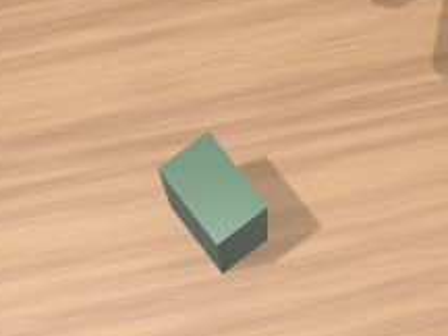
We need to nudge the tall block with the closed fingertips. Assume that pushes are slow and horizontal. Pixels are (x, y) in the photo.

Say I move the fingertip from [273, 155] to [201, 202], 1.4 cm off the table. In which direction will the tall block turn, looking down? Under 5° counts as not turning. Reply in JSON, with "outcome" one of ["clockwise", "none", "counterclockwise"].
{"outcome": "counterclockwise"}

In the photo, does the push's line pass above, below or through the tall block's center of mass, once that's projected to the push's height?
Above it

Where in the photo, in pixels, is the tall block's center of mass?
[215, 206]

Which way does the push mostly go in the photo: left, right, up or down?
left
